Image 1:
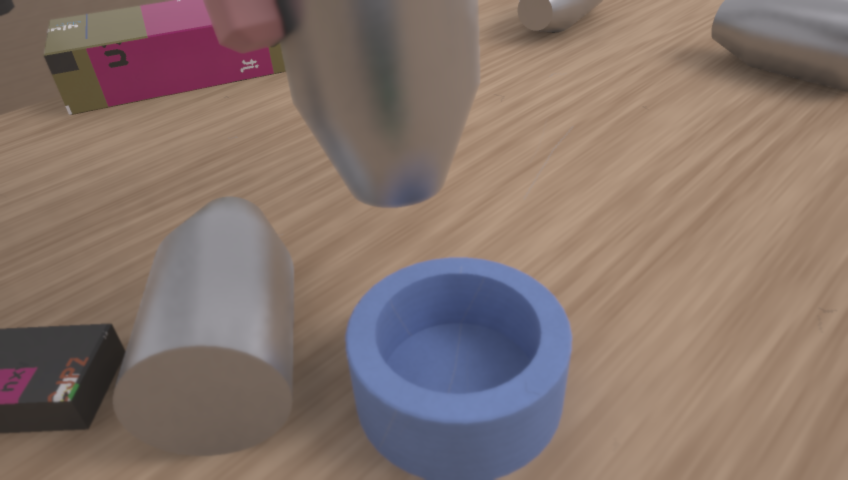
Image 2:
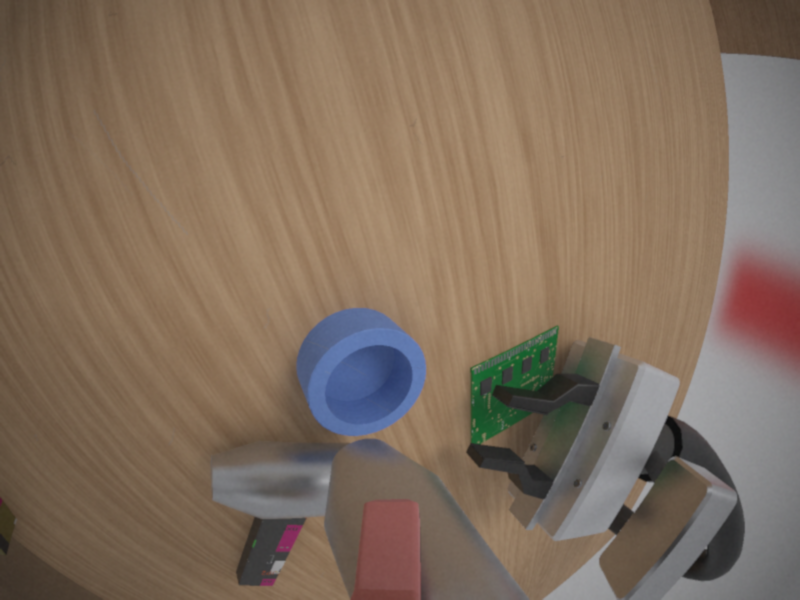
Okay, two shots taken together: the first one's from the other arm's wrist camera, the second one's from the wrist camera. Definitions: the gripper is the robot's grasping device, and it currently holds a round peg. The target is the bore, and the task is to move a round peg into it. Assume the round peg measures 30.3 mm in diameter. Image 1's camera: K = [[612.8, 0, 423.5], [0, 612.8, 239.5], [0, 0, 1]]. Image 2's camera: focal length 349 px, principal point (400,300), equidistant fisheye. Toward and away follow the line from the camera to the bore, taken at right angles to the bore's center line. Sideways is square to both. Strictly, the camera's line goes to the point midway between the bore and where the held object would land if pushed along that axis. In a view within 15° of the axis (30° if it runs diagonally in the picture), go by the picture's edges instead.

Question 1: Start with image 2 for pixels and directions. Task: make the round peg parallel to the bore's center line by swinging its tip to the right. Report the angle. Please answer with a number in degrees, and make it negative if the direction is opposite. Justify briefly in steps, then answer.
Tip at (362,461)
30 mm back along its center line: (406,551)
If it were straight, that would be at (413,548)
The difference has a component of 7.2 px to the left
At about 4.54 px/mm, that's 7.2 / 4.54 = 1.6 mm
Its tail end leans asin(1.6 / 30) = 3° that way, so its tip points to the right
Final answer: -3

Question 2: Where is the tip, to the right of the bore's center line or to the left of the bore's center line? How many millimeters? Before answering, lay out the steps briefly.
Tip at (362,461), bore at (370,387)
Gap along the axis ≈ 26.7 mm
Pushed straight in, it lands at (332,406)
Its miss has a component of 42.3 px to the left
Scale that way ≈ 3.0 px/mm
Offset = 42.3 / 3.0 = 14.1 mm
Final answer: Left, 14.1 mm

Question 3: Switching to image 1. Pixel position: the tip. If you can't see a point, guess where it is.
(397,182)

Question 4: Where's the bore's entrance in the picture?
(457,327)

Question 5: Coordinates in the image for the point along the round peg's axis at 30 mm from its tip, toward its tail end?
(377,8)

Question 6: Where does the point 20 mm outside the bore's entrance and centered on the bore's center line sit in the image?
(456,244)

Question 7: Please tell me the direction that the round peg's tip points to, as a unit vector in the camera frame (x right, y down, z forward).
[0.08, 0.82, 0.57]

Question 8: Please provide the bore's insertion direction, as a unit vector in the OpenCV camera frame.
[0.04, 0.79, 0.61]

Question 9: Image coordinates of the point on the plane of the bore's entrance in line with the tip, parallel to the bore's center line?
(406,293)
